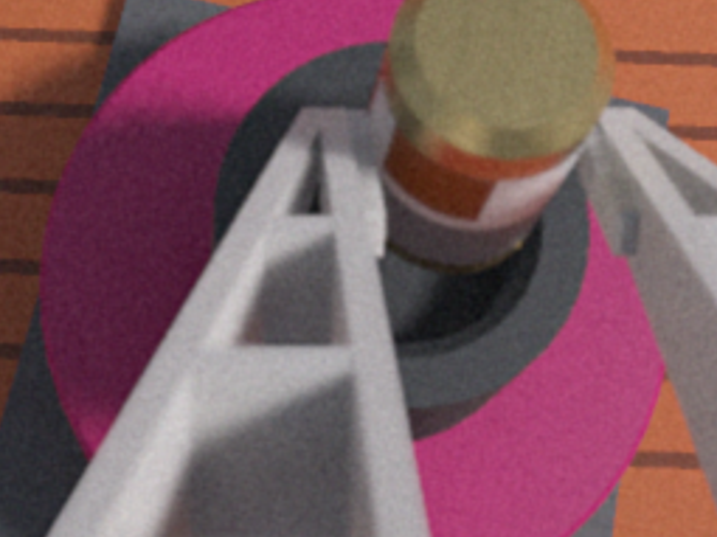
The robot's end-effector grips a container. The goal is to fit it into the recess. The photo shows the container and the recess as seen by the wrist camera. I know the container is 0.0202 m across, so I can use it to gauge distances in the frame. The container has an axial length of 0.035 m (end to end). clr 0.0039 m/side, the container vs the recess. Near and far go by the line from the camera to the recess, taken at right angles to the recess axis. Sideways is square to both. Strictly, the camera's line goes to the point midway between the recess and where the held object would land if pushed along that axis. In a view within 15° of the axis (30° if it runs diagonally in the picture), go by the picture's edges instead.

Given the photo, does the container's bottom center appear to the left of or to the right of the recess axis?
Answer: Right
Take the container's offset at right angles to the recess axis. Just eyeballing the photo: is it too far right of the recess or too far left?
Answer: It's too far right.
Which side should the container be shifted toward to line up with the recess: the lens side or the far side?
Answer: the lens side
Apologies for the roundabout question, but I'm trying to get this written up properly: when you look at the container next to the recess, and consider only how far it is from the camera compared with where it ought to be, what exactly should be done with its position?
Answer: Move it closer to the camera
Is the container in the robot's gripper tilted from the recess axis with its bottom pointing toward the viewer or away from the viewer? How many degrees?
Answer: Toward, 3.8°
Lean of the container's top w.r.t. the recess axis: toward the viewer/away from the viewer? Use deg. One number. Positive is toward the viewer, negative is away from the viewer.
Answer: -3.8
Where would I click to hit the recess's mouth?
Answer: [402, 215]
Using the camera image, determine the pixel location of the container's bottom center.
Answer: [443, 189]
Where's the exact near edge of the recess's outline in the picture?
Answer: [346, 324]
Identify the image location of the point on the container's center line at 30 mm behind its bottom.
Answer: [494, 71]
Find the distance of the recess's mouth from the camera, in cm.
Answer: 17.0 cm
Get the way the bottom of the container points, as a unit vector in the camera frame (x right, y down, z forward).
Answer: [-0.04, 0.46, 0.89]
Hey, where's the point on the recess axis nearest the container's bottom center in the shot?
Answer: [408, 201]
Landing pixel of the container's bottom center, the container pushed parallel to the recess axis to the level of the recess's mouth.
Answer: [435, 203]
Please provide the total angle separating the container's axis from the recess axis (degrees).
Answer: 4.2°
